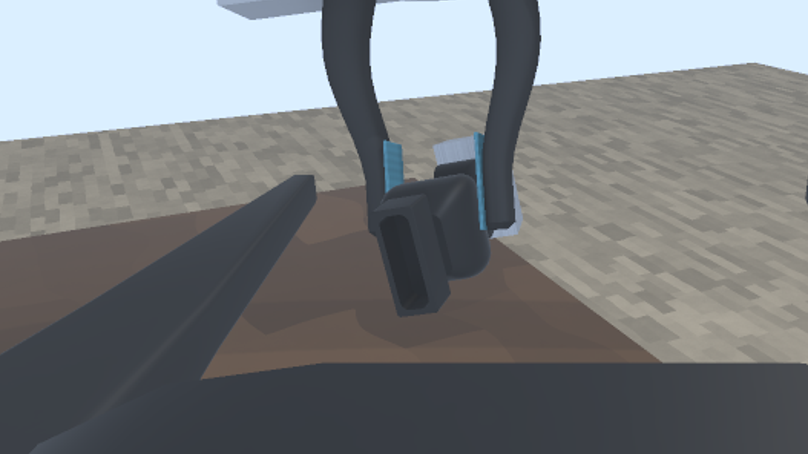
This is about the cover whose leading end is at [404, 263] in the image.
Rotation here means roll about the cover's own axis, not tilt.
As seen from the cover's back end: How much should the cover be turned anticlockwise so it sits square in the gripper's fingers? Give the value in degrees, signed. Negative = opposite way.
+4

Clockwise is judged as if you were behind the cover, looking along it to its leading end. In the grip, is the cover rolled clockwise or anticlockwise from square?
clockwise
